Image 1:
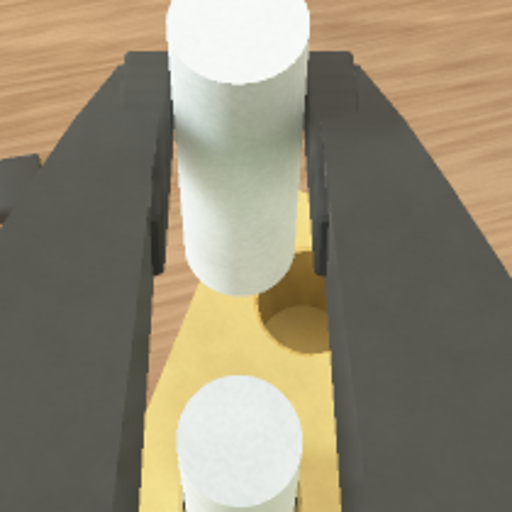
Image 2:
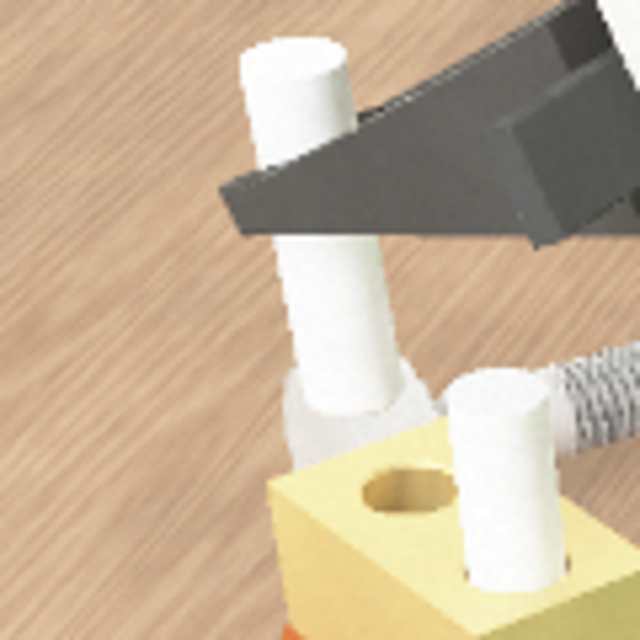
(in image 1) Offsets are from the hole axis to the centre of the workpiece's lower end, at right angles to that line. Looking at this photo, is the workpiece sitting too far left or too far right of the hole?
It's sitting too far left.
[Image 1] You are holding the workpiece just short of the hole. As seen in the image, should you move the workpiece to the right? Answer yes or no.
Yes
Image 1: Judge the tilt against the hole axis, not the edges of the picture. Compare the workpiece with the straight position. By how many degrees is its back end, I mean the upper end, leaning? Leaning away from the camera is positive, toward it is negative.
+2.6°
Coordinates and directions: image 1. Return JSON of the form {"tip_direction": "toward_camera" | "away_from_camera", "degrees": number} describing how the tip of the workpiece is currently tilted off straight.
{"tip_direction": "toward_camera", "degrees": 2.6}
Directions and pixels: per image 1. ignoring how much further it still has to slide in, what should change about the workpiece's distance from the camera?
make it farther
